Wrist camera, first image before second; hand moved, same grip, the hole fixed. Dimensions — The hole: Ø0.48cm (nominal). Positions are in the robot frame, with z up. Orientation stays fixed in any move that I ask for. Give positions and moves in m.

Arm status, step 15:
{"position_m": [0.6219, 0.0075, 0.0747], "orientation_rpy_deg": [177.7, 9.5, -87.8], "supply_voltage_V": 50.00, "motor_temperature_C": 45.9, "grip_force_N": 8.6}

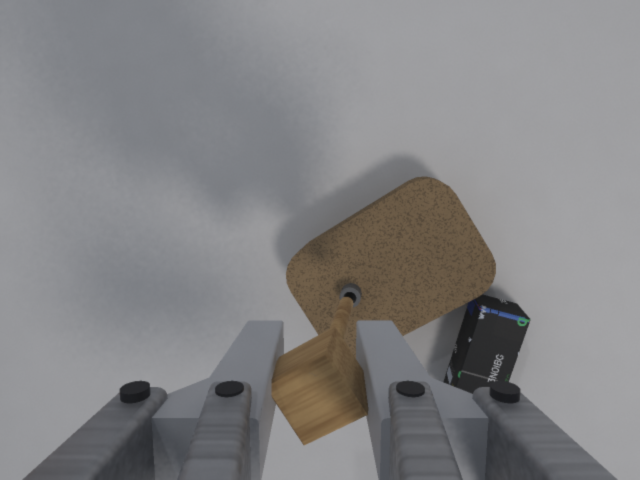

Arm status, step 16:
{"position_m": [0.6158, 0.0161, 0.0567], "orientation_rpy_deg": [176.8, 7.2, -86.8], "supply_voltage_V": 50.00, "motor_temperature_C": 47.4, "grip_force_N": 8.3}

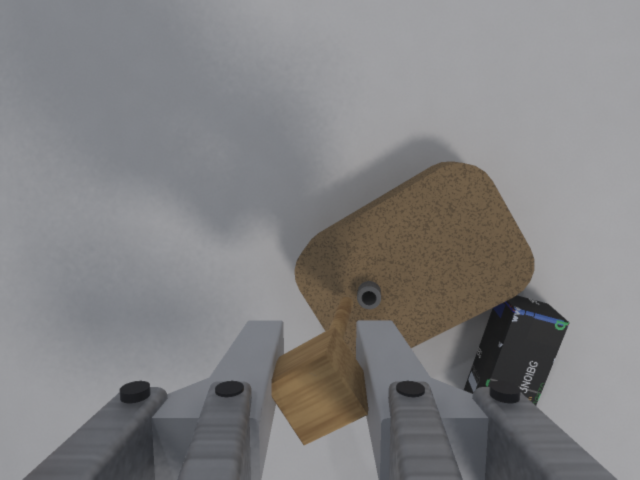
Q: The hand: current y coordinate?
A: 0.0161
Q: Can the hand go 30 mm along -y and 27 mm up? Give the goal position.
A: [0.6158, -0.0139, 0.0837]
